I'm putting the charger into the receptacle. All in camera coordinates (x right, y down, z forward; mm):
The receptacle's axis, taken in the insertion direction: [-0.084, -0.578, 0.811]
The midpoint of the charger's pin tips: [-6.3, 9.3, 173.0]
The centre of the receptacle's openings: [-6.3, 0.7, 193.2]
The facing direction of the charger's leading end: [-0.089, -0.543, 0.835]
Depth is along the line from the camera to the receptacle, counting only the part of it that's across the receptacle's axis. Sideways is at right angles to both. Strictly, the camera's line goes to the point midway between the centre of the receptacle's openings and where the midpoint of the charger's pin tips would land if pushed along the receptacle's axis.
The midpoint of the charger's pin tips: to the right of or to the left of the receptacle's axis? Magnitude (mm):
left, 1.5 mm

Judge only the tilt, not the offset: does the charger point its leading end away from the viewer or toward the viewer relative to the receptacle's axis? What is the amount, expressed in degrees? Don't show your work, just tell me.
away, 2°

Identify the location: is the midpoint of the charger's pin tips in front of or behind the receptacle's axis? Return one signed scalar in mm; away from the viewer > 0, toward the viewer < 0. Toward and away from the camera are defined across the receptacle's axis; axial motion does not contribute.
-4.8

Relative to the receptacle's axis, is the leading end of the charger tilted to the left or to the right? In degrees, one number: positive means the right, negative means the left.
0
